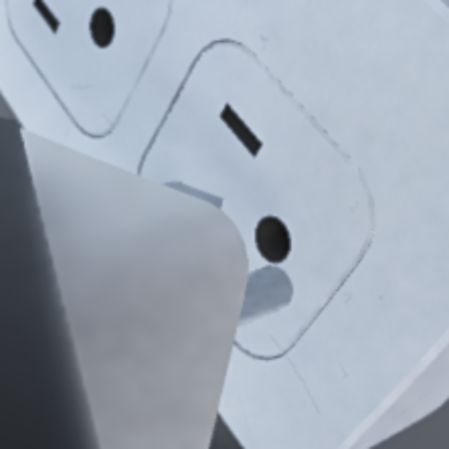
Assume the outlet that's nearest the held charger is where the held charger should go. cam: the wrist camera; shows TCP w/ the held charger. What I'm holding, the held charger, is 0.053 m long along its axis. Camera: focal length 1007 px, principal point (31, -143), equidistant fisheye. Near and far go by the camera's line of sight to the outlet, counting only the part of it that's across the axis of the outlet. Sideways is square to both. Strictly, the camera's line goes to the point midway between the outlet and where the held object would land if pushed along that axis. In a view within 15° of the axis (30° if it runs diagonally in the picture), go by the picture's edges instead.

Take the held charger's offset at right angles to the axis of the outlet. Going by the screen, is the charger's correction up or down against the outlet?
The correction is up on the screen.
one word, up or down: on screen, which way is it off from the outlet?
down
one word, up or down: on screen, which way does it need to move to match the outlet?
up
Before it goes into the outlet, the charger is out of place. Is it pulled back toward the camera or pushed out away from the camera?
Pulled back
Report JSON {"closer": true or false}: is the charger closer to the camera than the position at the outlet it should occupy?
{"closer": true}
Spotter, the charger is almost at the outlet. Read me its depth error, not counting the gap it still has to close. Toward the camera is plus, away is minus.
+4 mm
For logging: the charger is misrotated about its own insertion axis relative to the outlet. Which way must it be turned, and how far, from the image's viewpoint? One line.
clockwise 27 degrees
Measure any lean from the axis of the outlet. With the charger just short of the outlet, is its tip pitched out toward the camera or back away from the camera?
Back away from the camera
